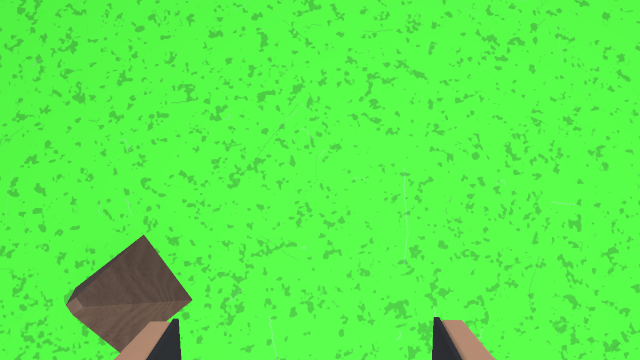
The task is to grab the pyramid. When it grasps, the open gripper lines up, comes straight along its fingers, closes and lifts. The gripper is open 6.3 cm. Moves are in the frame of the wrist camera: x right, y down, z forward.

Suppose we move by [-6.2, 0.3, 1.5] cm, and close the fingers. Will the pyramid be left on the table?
Yes

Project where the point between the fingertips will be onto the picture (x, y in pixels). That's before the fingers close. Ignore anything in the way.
[88, 336]

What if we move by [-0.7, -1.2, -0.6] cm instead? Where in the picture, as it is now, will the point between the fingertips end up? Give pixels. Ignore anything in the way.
[274, 301]

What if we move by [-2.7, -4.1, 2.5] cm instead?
[220, 180]
